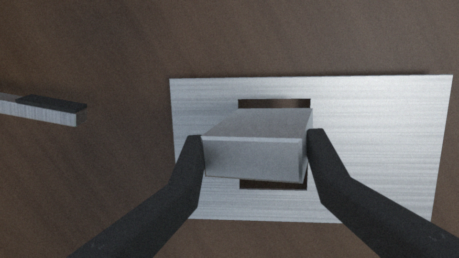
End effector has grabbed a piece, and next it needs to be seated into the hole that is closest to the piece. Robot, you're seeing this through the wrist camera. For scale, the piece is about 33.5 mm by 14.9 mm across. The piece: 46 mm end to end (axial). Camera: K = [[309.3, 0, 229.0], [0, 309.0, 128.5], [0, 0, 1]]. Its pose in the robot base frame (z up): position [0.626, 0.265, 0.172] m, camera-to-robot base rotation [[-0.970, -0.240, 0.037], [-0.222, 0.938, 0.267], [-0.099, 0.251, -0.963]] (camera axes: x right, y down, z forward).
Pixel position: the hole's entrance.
(273, 116)
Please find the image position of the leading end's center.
(275, 123)
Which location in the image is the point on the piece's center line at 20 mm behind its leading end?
(265, 136)
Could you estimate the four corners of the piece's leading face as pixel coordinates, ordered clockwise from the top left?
(241, 110), (310, 109), (310, 138), (243, 136)
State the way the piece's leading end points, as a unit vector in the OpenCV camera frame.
[0.32, -0.27, 0.91]
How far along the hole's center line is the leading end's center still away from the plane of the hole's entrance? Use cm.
Can't tell exactly from nearly end-on: probably 1.50 to 3.20 cm. A side view would settle it.
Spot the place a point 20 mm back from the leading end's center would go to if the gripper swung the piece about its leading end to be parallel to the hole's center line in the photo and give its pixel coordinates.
(277, 135)
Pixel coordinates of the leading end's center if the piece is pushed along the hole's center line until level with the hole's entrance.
(273, 115)
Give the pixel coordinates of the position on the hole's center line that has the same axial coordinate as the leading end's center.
(275, 124)
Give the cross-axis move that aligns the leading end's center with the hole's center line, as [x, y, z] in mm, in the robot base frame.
[-0.1, 0.4, 0.0]
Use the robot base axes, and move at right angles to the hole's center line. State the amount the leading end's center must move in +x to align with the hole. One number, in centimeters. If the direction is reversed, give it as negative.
-0.01
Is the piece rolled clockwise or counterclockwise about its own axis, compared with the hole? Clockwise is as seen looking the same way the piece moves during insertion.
Counterclockwise
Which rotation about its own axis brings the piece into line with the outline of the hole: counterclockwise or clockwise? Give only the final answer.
Clockwise
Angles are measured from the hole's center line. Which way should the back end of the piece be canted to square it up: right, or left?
It should be canted right.
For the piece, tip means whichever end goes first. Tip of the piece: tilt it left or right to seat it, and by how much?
Left by 13°
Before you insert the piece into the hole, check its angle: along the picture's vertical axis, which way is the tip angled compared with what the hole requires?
Up
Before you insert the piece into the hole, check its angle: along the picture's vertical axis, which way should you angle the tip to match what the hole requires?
Down
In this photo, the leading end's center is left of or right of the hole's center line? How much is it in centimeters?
0.00 cm
